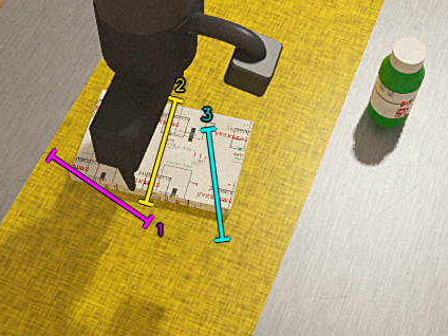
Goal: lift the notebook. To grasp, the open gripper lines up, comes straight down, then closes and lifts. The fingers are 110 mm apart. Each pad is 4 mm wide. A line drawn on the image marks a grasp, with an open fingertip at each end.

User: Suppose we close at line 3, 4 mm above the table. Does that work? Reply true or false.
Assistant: false
